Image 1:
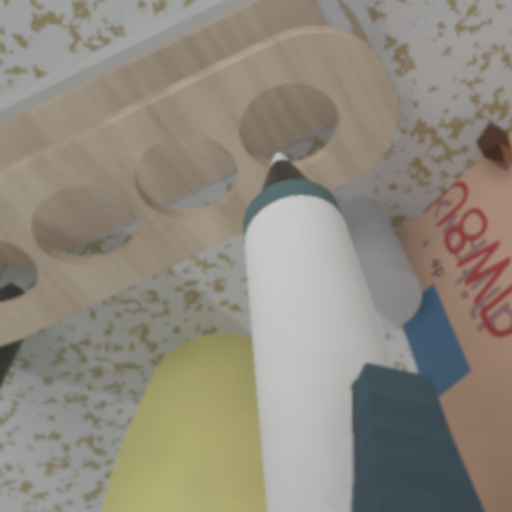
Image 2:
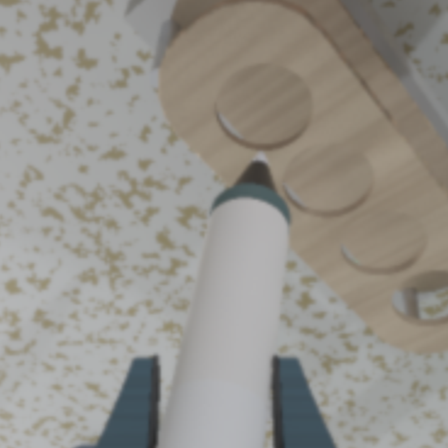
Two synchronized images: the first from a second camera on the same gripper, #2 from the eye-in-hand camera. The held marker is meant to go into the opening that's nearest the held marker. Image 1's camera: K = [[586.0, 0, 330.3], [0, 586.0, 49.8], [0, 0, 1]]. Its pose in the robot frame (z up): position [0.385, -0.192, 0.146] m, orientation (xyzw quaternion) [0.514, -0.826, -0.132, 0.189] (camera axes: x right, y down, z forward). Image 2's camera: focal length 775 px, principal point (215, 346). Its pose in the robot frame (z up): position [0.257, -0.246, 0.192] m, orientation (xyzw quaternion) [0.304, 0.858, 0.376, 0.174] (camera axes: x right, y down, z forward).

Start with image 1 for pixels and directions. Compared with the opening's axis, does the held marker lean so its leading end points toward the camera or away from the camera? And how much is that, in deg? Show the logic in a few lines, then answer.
Leading end at (278, 156)
50 mm back along its center line: (324, 374)
If it were straight, that would be at (319, 395)
The difference has a component of 18.3 px toward the camera
At about 5.52 px/mm, that's 18.3 / 5.52 = 3.3 mm
Its tail end leans asin(3.3 / 50) = 4° that way, so its leading end points away from the camera
Final answer: Away, 4°
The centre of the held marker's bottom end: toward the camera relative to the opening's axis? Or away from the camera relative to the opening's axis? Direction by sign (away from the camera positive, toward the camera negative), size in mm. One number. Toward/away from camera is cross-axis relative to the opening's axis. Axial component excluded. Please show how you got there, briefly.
Image 1: leading end at (278, 156), opening at (290, 128)
Image 2: leading end at (261, 155), opening at (264, 109)
Let g be the gap along the axis, d the offset away from image 1's camera, and s the offset to the right in image 1
s ≈ -3.5 mm
In image 1 it looks 4.8 mm out along the axis: 0.54 g + 0.84 d + 0.02 s = 4.8
In image 2 it looks 9.5 mm out along the axis: 0.53 g - 0.35 d - 0.78 s = 9.5
Solving: g = 11.7 mm, d = -1.7 mm
Final answer: -1.7
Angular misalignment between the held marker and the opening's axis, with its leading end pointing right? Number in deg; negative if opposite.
-1
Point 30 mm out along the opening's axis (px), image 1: (311, 221)
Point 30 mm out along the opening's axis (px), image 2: (259, 193)
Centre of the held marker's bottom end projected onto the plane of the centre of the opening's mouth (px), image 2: (262, 124)
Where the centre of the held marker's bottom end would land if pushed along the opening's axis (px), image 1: (273, 124)
